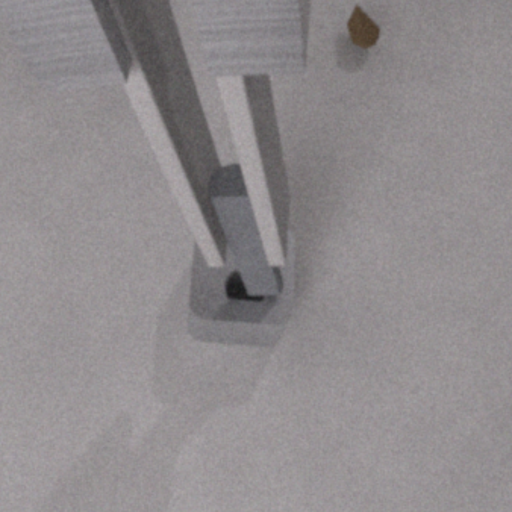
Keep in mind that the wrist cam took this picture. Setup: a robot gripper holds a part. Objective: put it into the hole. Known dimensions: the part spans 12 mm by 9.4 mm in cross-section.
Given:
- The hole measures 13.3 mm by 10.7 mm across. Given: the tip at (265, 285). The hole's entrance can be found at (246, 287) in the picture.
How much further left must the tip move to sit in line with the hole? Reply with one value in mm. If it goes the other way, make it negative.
+5.4
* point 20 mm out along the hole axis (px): (254, 262)
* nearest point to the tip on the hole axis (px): (247, 285)
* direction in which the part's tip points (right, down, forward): [-0.02, 0.27, 0.96]
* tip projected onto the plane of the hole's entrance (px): (264, 287)
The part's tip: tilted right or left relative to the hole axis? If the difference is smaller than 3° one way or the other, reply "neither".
right
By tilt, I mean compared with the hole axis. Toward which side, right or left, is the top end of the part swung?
left
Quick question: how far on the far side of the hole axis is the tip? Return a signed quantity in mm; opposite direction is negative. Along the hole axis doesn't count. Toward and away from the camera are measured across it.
+2.1
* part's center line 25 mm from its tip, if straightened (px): (277, 252)
